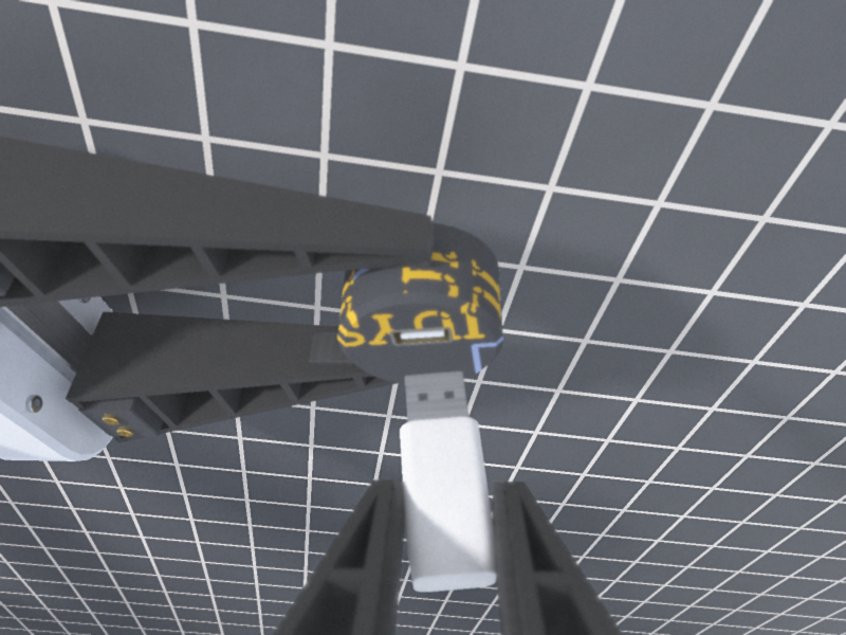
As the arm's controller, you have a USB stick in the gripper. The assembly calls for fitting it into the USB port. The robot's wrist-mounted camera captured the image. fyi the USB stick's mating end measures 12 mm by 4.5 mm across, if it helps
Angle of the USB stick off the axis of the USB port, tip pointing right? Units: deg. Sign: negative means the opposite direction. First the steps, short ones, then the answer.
Tip at (433, 378)
30 mm back along its center line: (447, 516)
If it were straight, that would be at (431, 521)
The difference has a component of 16.0 px right
At about 5.52 px/mm, that's 16.0 / 5.52 = 2.9 mm
Its back end leans asin(2.9 / 30) = 6° that way, so its tip points left
Final answer: -6
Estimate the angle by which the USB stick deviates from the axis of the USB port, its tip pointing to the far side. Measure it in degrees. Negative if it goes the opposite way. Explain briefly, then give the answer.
If it were straight, the USB stick would be seen about 60° from end-on
It's seen about 56° from end-on
Its back end leans 60 - 56 = 4° to the near side, so its tip points to the far side
Final answer: +4
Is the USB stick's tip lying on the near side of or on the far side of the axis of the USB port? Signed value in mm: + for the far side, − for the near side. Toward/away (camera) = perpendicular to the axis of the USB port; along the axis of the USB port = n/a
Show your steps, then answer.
Tip at (433, 378), USB port at (421, 336)
Gap along the axis ≈ 12.2 mm
Pushed straight in, it lands at (434, 330)
Its miss has a component of 6.6 px to the near side
Scale that way ≈ 2.53 px/mm
Offset = 6.6 / 2.53 = 2.6 mm
Final answer: -2.6
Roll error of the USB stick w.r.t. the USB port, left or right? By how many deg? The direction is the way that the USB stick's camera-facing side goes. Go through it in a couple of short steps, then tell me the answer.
Across its tip, its midline runs from (405, 381) to (462, 376)
Matched to the USB port, that would run from (405, 382) to (462, 374)
So it's rolled about 7° right
Final answer: Right, 7°
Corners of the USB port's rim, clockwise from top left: (392, 332), (447, 328), (450, 340), (396, 344)
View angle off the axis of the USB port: 56°
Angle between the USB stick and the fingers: 28°
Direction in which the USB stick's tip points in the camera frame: [-0.07, -0.77, 0.64]
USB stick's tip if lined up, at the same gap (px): (420, 384)
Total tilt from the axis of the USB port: 7°
